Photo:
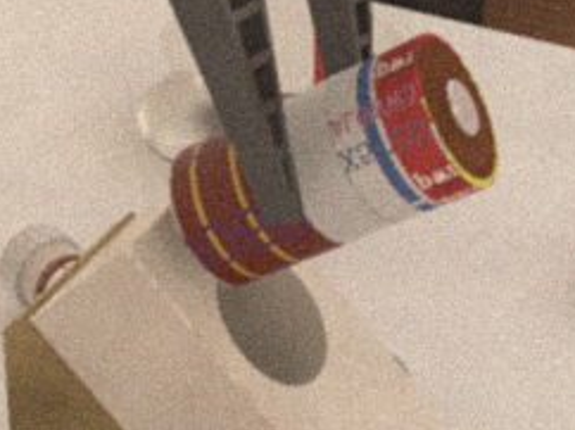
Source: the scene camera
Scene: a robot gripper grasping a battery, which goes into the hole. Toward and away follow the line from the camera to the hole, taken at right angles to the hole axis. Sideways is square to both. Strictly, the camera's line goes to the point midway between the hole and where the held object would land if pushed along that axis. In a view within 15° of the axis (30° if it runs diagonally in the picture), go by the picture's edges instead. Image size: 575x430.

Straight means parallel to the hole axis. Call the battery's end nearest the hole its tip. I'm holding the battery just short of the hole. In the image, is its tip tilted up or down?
Up
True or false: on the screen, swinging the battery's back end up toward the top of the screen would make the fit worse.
False
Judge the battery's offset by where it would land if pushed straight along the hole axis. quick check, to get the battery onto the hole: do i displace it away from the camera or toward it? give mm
away from the camera, 2.0 mm
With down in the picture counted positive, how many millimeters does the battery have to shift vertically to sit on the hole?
25.6 mm
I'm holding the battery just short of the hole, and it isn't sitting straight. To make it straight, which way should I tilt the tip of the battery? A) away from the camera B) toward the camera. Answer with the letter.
A
